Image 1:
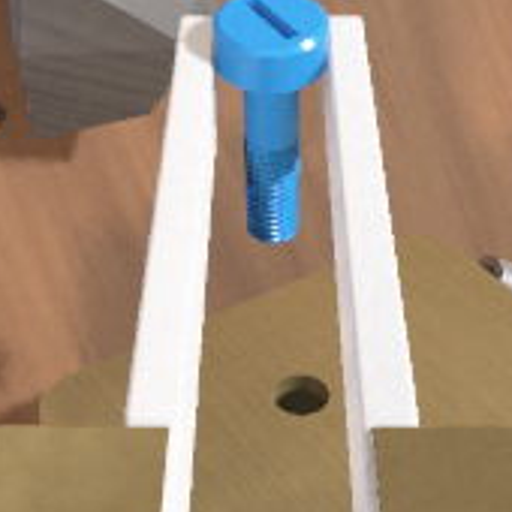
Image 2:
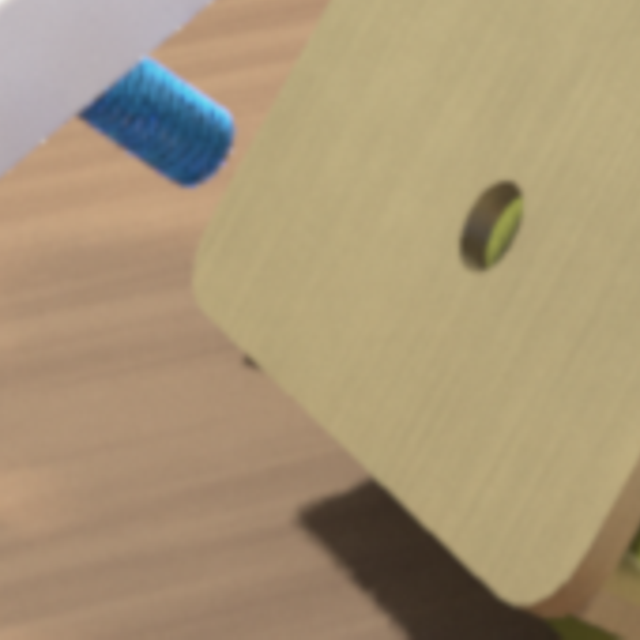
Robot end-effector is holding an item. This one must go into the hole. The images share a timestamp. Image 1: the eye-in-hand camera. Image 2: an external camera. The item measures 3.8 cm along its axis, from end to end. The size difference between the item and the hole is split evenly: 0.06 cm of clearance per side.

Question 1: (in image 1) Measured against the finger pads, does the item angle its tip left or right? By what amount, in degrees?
0 deg
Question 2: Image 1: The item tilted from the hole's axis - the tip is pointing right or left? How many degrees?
0 deg
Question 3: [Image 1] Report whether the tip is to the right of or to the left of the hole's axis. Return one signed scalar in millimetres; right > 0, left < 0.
-4.6
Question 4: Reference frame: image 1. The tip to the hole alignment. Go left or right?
right
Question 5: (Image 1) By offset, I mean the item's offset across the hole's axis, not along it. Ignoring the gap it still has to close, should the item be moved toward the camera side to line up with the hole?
Yes
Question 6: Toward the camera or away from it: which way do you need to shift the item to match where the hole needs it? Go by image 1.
Toward
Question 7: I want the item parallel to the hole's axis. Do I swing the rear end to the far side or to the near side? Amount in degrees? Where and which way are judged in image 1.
far side, 10 deg
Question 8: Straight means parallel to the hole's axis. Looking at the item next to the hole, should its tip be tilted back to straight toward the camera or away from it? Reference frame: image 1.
Its tip should be tilted back toward the camera.
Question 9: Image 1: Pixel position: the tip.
(272, 226)
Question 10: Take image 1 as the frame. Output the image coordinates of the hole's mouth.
(301, 394)
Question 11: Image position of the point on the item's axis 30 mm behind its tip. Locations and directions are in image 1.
(271, 67)
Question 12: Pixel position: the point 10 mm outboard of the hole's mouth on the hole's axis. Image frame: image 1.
(301, 346)
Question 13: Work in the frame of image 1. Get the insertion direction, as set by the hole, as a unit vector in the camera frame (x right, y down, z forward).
[0.00, 0.88, 0.47]
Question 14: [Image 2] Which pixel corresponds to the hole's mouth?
(491, 226)
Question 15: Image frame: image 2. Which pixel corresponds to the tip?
(204, 150)
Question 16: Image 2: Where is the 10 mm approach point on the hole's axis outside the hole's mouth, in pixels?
(406, 185)
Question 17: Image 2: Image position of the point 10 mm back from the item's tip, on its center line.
(125, 96)
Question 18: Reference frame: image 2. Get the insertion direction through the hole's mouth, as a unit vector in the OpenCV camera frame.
[0.80, 0.43, 0.42]
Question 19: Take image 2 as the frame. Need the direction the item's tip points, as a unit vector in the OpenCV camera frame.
[0.69, 0.52, 0.51]
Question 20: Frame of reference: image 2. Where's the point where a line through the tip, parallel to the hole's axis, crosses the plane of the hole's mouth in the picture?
(476, 281)
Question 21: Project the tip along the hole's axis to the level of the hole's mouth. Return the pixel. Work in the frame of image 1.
(272, 382)
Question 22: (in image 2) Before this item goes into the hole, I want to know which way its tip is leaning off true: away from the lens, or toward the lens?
Away from the lens
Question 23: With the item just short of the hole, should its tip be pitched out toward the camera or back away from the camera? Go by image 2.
Out toward the camera
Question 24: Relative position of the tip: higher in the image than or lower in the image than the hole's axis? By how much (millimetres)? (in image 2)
lower, 5.1 mm
